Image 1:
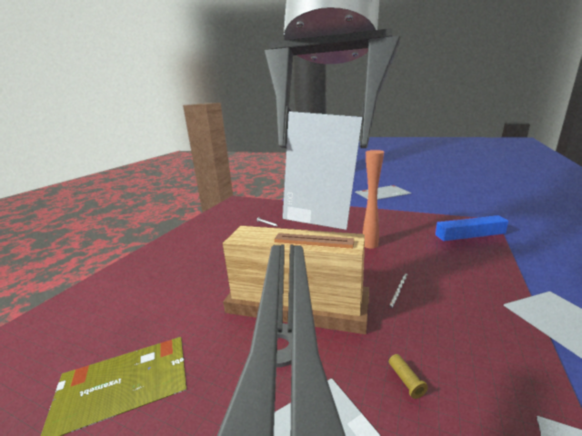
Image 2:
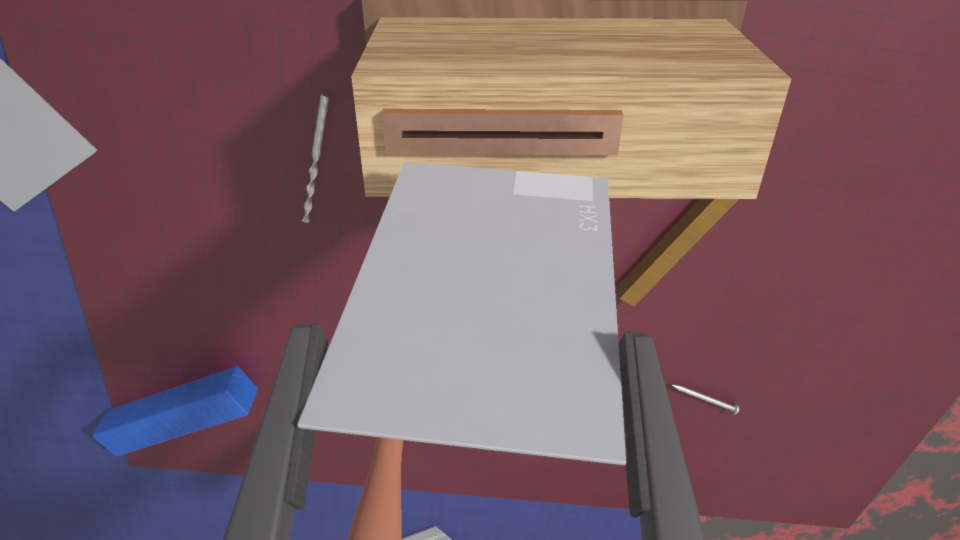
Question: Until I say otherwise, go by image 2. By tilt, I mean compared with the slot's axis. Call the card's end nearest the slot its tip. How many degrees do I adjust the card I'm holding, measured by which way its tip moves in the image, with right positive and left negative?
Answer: -6.5°
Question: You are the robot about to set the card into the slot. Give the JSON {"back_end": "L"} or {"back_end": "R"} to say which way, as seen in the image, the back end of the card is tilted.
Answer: {"back_end": "L"}
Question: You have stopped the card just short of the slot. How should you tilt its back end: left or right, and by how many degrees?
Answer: Right, 6.5°
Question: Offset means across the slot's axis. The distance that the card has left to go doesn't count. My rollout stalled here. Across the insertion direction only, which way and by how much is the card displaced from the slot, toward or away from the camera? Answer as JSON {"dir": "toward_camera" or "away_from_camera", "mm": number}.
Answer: {"dir": "away_from_camera", "mm": 5.4}
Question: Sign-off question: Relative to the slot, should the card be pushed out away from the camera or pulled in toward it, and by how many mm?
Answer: In toward the camera, 5.4 mm
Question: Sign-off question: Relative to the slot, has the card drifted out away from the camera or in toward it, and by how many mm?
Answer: Out away from the camera, 5.4 mm
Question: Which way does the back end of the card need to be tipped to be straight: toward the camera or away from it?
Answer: The back end needs to be tipped toward the camera.
